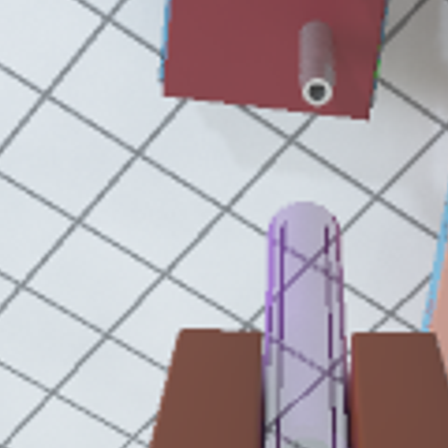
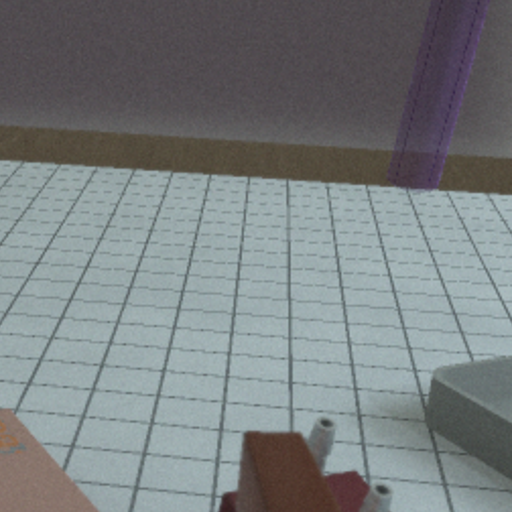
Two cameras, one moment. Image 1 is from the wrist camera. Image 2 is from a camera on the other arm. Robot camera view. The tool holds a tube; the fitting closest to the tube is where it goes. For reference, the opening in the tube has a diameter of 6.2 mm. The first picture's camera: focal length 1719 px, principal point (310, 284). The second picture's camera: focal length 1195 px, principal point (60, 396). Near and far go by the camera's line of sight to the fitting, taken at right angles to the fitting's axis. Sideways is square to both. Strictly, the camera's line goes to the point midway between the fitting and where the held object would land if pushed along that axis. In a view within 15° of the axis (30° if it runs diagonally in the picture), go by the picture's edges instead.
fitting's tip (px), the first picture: (317, 92)
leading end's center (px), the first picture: (304, 233)
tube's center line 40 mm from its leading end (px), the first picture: (306, 398)
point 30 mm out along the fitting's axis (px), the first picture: (318, 160)
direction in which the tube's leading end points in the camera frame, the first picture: [-0.01, -0.47, 0.88]
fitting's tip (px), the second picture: (326, 423)
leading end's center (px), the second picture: (411, 182)
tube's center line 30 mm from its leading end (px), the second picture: (454, 23)
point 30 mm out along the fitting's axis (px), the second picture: (362, 306)
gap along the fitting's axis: 57.6 mm
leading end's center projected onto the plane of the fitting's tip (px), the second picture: (335, 423)
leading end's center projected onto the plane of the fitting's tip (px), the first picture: (305, 88)
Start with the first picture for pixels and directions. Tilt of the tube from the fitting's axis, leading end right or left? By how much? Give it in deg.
0°
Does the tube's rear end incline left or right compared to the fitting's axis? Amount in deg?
0°
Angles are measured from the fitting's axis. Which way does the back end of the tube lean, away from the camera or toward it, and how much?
Away from the camera, 3 degrees.
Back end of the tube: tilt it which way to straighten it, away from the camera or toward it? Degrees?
Toward the camera, 3°
